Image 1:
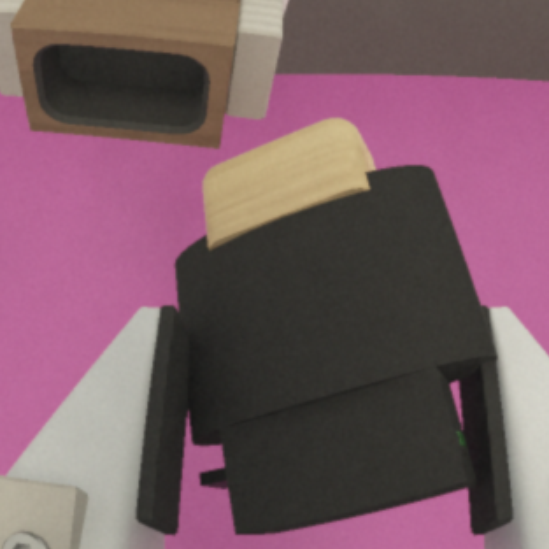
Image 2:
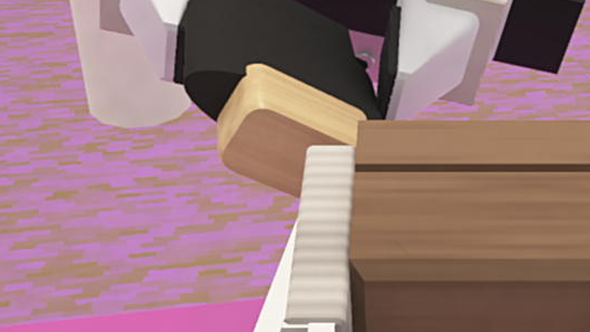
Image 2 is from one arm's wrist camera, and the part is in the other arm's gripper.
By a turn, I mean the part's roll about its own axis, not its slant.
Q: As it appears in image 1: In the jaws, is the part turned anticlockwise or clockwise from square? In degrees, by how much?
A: Anticlockwise, 21°
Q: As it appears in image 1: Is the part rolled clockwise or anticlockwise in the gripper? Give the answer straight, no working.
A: Anticlockwise
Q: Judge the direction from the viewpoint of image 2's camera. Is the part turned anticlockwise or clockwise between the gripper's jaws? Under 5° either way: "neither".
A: Clockwise
